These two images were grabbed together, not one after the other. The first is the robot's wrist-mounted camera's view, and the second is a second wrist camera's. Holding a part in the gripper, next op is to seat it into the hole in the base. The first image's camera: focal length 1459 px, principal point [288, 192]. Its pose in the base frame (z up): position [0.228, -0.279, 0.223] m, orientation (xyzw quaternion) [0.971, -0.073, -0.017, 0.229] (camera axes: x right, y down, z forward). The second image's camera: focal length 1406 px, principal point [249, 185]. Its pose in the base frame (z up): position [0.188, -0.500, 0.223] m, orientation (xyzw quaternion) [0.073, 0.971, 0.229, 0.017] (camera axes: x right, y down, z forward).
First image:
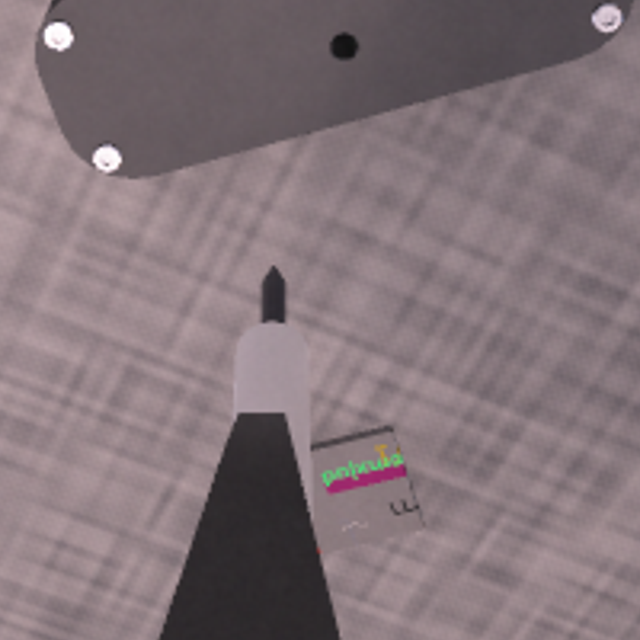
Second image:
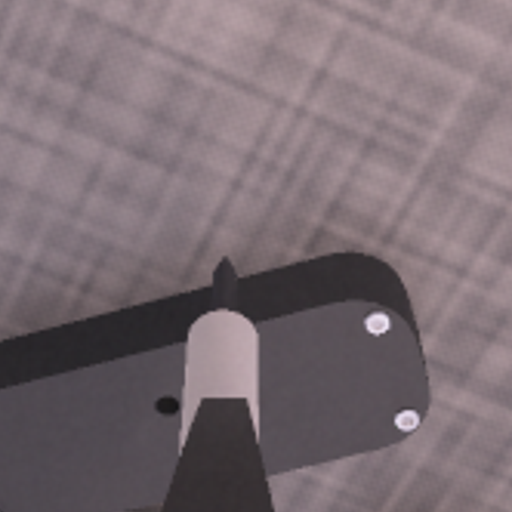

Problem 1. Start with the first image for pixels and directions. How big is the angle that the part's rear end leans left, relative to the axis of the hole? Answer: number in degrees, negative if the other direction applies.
0
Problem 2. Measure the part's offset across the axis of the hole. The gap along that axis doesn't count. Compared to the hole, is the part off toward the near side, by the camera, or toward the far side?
Toward the far side, 33.8 mm.
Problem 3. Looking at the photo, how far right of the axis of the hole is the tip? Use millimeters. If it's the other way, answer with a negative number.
-11.8
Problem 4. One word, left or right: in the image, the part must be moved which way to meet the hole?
right
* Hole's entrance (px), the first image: [344, 47]
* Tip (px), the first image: [274, 266]
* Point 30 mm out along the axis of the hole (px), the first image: [352, 128]
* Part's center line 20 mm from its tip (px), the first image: [272, 335]
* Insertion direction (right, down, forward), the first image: [0.00, -0.45, 0.89]
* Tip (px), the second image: [225, 257]
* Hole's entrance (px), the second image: [167, 406]
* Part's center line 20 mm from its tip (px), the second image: [223, 322]
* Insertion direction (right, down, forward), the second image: [0.00, -0.45, 0.89]
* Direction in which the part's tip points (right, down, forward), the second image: [0.00, -0.45, 0.89]
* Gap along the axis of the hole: 6.6 mm
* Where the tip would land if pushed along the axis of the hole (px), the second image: [226, 237]
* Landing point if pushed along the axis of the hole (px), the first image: [274, 246]
